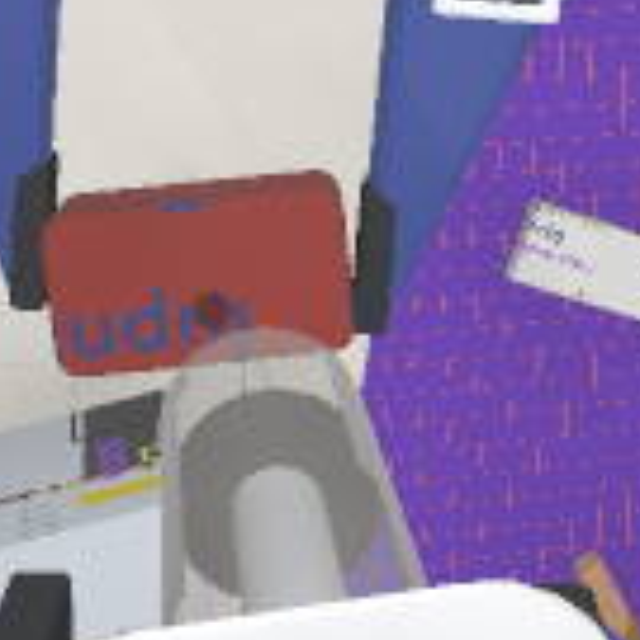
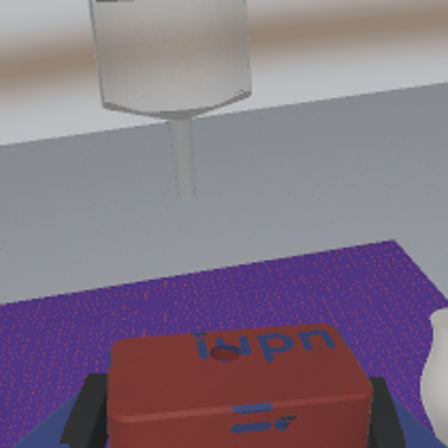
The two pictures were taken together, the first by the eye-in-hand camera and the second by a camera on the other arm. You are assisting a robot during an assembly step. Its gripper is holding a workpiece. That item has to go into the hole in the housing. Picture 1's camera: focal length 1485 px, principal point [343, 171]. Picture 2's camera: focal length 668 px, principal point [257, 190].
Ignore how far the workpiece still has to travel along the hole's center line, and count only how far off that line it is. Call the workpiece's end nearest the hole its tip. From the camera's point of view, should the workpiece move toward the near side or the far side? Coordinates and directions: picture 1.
Toward the far side.

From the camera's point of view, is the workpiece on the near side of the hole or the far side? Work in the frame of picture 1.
The near side.

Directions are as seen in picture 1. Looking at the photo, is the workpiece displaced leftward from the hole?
No

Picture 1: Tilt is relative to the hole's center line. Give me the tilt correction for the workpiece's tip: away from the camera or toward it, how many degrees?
Away from the camera, 2°

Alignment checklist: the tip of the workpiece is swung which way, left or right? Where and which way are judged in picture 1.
left

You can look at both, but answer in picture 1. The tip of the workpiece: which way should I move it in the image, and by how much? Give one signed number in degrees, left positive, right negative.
-5°

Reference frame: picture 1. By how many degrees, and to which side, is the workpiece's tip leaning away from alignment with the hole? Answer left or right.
5 degrees, left
